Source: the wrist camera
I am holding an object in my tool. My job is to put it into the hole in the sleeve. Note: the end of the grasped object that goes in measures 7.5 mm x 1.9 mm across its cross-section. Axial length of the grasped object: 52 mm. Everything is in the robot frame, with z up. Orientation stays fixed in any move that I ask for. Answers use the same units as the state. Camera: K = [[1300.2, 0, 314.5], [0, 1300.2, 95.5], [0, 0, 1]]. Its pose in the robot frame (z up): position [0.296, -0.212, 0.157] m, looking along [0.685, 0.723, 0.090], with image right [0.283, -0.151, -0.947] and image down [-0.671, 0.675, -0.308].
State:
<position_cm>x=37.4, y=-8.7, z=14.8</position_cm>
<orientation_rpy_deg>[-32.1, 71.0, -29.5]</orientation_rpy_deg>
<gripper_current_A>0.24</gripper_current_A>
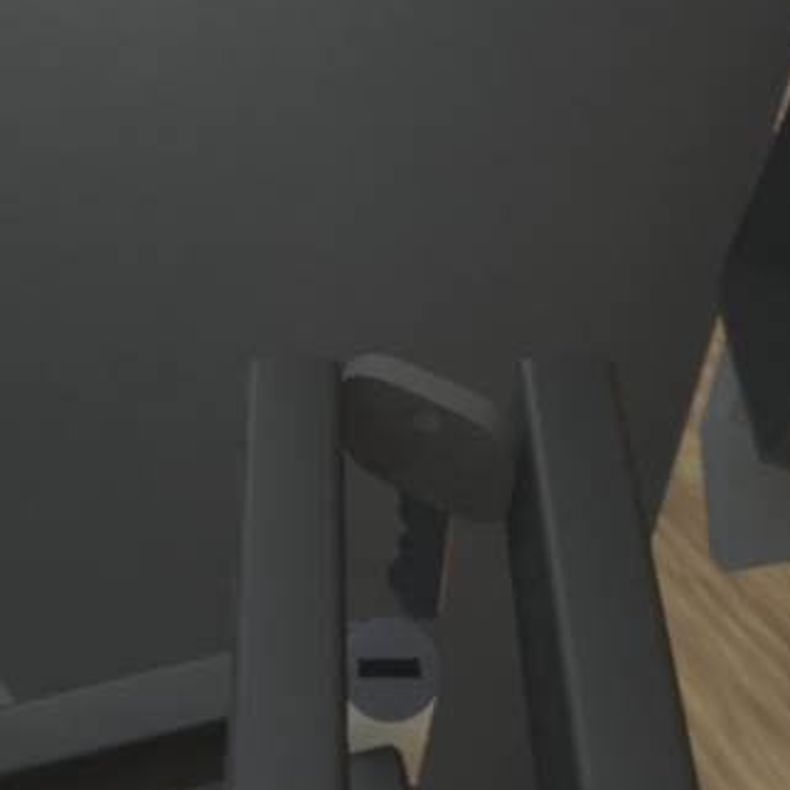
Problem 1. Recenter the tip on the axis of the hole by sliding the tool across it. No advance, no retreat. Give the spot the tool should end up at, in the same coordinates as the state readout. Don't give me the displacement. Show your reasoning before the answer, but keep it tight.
Now at x=37.4, y=-8.7, z=14.8
Move by x=-0.6, y=0.0, z=0.1
x: 37.4 - 0.6 = 36.8
y: -8.7 + 0.0 = -8.7
z: 14.8 + 0.1 = 14.9
So: x=36.8, y=-8.7, z=14.9
